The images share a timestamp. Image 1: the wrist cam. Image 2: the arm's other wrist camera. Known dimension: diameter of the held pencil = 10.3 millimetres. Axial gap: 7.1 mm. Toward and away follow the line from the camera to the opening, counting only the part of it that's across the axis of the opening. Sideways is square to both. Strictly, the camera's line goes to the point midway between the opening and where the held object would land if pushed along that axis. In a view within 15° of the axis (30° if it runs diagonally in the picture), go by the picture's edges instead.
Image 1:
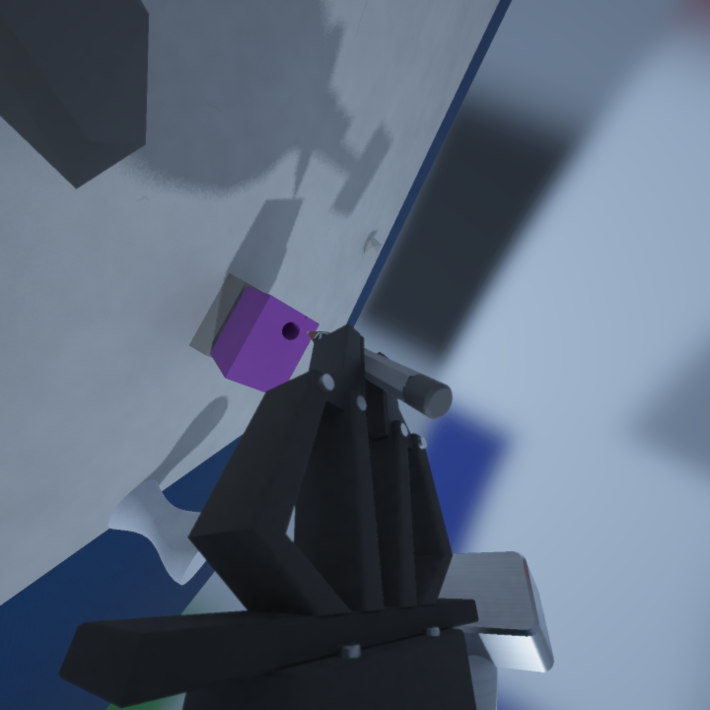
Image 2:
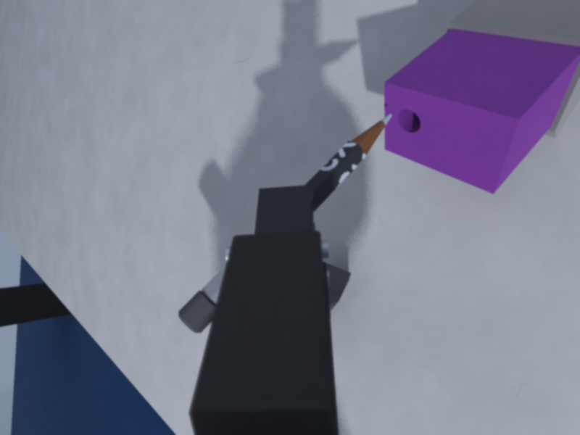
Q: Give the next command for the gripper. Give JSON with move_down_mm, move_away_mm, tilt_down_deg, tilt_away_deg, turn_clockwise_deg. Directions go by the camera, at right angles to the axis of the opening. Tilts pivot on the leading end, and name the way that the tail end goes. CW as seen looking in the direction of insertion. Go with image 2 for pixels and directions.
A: {"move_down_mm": 6.9, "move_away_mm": 2.3, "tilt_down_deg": -4, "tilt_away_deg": -5, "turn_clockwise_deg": 0}
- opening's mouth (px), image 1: (290, 331)
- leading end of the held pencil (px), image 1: (307, 332)
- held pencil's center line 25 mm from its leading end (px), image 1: (323, 340)
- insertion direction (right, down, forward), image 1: [-0.55, -0.27, 0.79]
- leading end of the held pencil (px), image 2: (390, 114)
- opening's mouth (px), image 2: (408, 121)
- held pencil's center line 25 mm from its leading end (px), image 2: (351, 155)
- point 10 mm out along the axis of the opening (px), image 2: (394, 134)
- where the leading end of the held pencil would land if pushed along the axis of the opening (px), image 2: (401, 105)
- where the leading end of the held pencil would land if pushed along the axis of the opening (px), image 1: (302, 329)
